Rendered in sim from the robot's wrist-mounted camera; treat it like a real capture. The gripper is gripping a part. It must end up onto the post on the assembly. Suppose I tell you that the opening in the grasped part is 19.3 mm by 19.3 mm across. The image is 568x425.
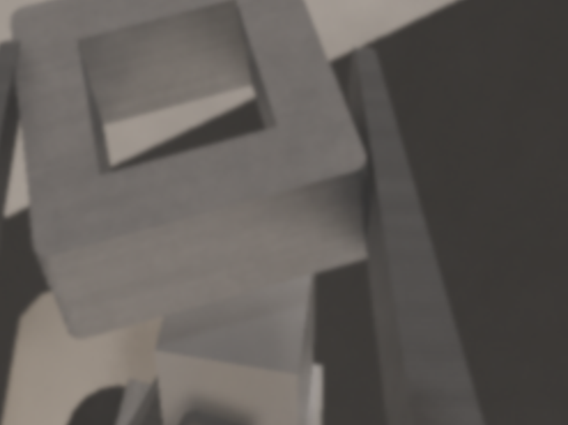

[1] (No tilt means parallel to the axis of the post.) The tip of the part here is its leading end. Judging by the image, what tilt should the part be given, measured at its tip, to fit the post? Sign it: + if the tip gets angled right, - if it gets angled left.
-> -6°
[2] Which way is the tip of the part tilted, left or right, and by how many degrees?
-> Right, 6 degrees
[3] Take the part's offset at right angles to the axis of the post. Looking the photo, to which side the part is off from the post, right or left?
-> Left
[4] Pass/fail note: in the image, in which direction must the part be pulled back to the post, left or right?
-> Right
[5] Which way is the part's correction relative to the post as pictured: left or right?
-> Right
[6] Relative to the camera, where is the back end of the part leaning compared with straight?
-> Toward the camera
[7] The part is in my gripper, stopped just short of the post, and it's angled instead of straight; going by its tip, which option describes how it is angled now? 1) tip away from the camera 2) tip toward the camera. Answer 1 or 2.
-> 1
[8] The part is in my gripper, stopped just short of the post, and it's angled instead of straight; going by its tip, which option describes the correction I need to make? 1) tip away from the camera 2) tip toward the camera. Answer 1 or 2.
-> 2
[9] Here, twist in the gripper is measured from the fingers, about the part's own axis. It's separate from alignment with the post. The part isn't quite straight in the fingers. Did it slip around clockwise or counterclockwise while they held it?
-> It slipped around counterclockwise, 12 degrees.
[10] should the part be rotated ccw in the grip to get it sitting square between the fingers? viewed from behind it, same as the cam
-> no
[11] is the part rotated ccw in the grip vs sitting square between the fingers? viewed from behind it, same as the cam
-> yes
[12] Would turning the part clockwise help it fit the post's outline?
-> Yes.
